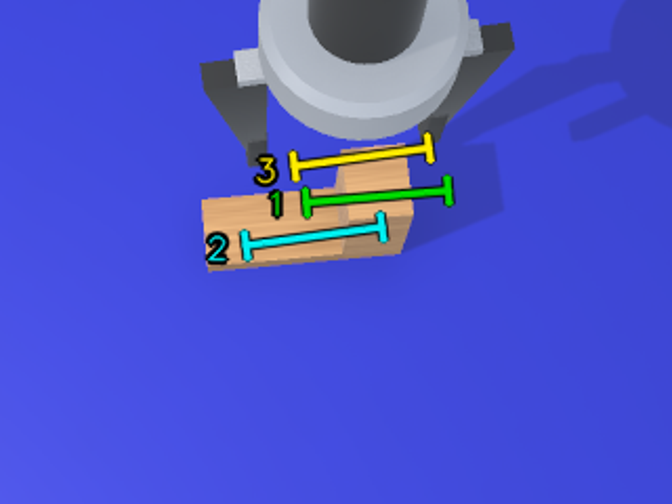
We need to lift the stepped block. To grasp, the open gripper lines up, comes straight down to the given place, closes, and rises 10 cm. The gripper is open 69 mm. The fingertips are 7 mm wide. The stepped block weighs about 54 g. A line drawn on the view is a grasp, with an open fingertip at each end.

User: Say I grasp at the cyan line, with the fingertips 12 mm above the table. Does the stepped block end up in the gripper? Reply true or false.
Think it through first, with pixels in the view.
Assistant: Open fingertips: [246, 245] and [382, 227]
Way in: a finger hits the stepped block at [395, 202].
Answer: false
